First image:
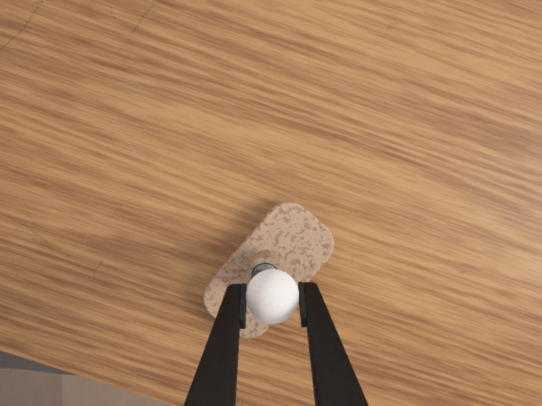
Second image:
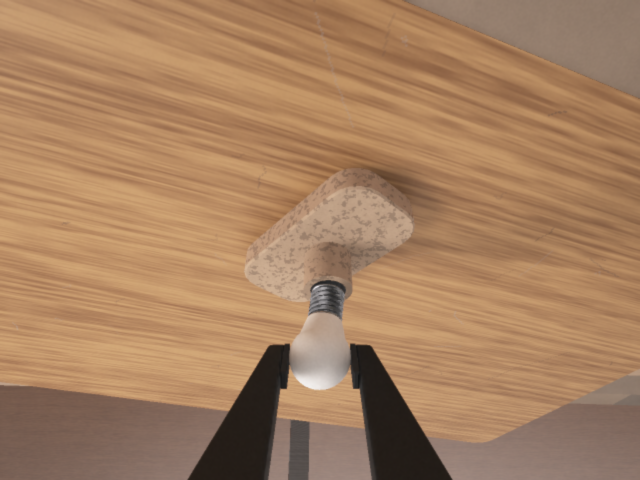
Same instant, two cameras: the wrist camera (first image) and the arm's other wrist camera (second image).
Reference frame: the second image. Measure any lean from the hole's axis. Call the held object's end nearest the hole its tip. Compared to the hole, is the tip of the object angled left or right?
Right.
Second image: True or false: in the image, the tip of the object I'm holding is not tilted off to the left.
True
